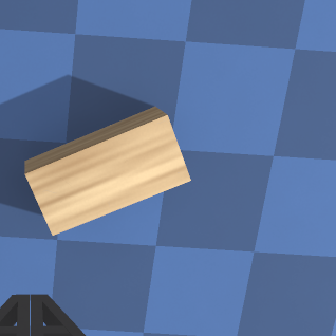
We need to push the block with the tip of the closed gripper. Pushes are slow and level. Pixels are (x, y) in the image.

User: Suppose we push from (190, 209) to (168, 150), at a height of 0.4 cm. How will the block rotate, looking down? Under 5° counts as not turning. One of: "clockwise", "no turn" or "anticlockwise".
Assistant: anticlockwise
